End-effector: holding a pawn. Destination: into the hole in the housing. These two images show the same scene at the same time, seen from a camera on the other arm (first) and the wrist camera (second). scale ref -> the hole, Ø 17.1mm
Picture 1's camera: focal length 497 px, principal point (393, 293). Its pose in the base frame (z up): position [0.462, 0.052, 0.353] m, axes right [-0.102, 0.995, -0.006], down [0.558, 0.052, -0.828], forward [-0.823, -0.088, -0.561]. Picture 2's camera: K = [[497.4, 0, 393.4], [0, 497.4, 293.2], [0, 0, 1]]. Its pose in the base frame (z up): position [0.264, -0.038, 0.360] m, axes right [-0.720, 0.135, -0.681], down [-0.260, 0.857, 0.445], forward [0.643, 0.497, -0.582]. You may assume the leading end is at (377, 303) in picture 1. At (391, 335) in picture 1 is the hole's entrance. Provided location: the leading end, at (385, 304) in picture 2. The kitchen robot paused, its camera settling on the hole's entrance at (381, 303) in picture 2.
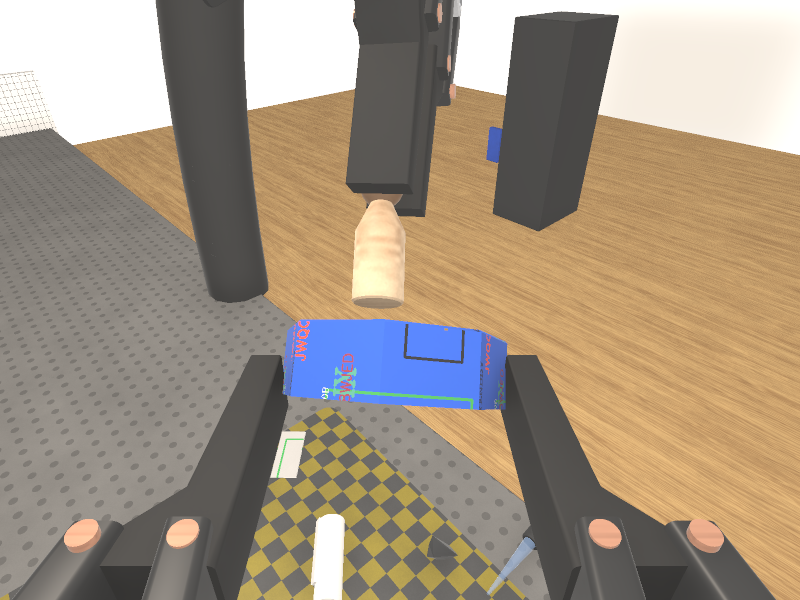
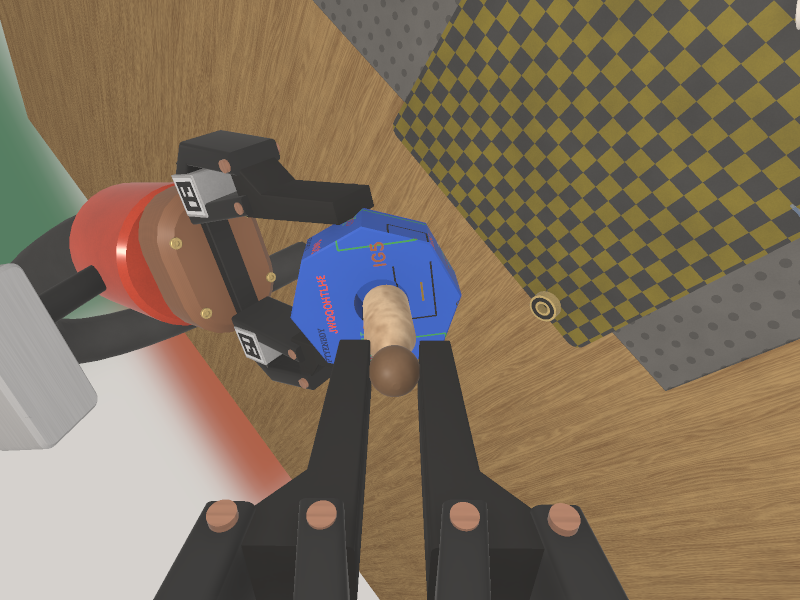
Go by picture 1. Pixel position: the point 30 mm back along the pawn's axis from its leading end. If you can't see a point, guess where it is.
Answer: (381, 196)
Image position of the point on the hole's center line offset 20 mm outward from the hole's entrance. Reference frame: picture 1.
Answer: (397, 258)
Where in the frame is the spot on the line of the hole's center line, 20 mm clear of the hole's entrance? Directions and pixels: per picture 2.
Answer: (382, 340)
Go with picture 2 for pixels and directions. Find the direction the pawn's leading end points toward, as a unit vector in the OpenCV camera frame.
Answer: [-0.08, -0.45, 0.89]
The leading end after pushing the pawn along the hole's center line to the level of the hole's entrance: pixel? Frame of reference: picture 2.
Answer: (385, 290)
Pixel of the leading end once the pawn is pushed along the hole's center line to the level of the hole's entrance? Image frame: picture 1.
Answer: (375, 335)
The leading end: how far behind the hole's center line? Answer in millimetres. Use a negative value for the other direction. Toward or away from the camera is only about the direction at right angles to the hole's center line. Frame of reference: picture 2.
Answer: -5
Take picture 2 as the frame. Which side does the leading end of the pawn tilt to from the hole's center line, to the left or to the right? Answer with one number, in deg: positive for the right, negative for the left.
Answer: -3
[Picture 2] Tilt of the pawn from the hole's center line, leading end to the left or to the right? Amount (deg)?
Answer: left, 3 degrees
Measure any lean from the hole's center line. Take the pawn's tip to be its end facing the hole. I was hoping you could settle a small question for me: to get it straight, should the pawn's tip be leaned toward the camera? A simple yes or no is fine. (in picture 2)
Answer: Yes
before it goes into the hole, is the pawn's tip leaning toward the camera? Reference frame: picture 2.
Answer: no
